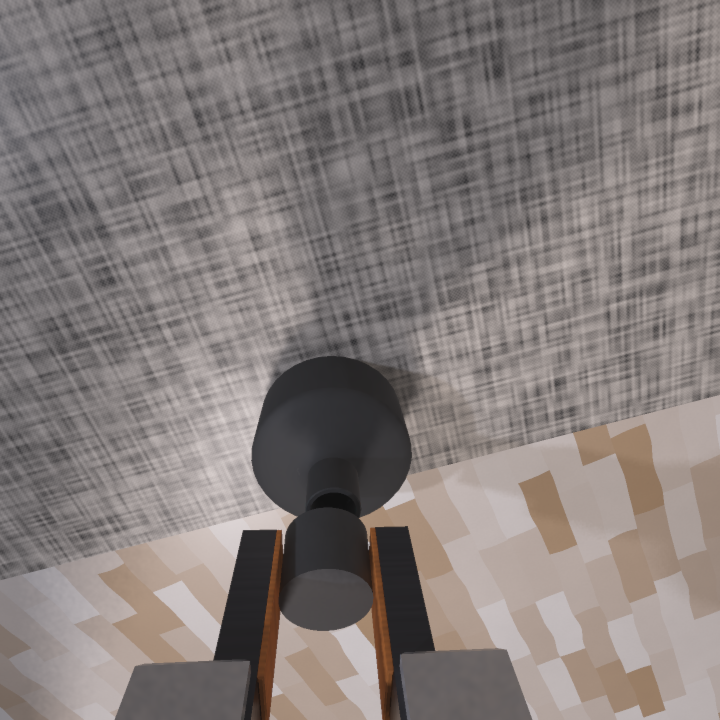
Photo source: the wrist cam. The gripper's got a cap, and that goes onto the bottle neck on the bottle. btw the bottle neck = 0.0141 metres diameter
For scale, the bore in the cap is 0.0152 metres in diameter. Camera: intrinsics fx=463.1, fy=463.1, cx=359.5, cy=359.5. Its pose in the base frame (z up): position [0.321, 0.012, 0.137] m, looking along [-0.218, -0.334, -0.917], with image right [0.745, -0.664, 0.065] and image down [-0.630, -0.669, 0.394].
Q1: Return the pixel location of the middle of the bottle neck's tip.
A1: (333, 510)
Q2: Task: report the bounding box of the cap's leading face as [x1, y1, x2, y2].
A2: [285, 506, 367, 565]
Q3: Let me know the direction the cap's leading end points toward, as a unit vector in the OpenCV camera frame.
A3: [-0.06, -0.45, 0.89]
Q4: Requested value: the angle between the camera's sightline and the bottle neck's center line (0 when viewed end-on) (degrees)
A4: 41.2°
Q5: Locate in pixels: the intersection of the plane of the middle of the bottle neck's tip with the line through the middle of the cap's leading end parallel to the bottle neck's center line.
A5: (326, 516)
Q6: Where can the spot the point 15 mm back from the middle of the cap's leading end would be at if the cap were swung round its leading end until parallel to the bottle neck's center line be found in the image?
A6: (326, 590)
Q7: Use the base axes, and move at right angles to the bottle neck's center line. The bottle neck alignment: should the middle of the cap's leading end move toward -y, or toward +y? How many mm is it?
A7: 0.0 mm
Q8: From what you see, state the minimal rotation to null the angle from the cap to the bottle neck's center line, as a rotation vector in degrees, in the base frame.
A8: [-3, 3, 0]
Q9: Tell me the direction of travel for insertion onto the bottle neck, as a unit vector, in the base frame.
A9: [0.00, 0.00, -1.00]
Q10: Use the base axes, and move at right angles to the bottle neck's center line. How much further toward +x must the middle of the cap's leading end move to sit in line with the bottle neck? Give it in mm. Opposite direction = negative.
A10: 2.4
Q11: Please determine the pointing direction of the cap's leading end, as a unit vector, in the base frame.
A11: [0.05, 0.05, -1.00]
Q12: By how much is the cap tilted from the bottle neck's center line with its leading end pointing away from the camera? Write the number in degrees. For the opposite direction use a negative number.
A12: -3.8
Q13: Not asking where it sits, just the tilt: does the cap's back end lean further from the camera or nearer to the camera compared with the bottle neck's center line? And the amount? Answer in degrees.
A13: further, 3.8°
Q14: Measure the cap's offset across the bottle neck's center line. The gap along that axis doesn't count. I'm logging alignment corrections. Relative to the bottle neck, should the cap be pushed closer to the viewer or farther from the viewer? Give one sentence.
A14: It should be pushed closer to the viewer.
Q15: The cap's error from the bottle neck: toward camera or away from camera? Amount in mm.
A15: Away from camera, 1.6 mm.
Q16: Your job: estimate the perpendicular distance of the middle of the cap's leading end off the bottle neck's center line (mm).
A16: 2.4 mm
